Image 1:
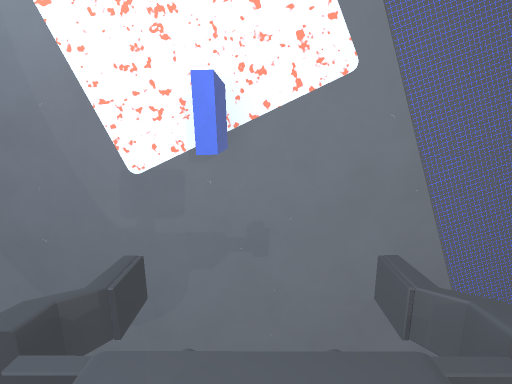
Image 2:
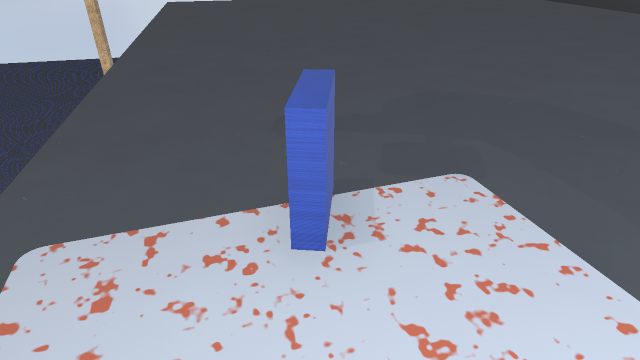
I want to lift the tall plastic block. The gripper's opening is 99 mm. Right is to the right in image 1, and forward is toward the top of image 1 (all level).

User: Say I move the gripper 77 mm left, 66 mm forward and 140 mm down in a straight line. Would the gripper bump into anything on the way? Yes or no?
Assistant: No
